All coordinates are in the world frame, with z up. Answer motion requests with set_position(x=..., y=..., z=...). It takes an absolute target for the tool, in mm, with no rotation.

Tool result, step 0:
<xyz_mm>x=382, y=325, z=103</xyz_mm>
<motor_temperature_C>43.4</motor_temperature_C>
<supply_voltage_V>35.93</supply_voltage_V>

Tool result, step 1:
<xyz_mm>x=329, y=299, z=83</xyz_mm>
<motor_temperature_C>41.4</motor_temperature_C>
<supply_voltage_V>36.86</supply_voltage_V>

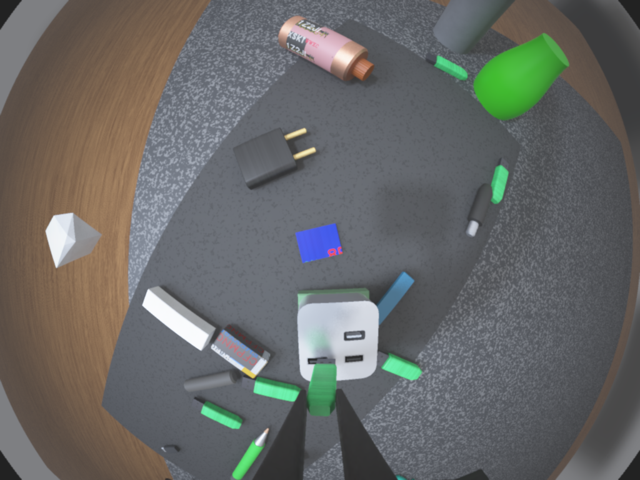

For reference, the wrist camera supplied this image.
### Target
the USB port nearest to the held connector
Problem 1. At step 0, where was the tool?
x=382, y=325, z=103
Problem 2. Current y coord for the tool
299
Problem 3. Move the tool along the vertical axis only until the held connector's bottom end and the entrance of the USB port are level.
set_position(x=329, y=299, z=82)
